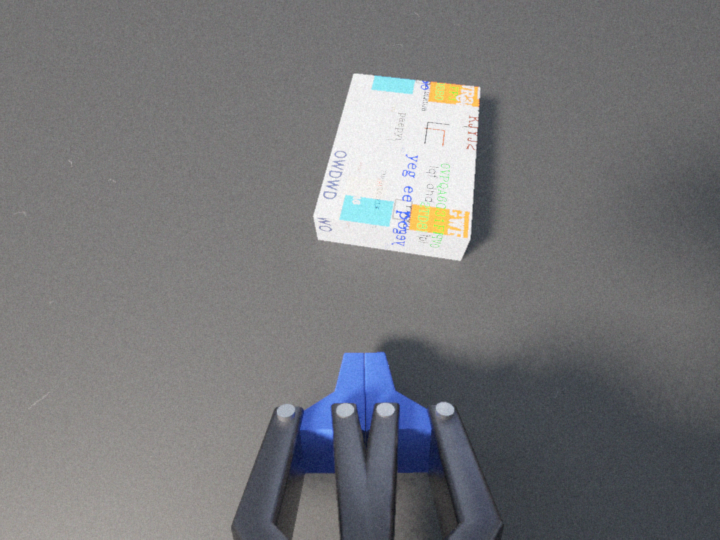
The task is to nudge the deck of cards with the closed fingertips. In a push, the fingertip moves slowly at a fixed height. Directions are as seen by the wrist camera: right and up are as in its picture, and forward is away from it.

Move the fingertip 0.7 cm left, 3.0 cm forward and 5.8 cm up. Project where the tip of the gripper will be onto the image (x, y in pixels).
(347, 209)

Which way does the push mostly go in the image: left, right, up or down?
up

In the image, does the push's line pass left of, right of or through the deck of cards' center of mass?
Left of it

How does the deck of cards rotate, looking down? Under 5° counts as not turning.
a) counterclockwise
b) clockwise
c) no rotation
b
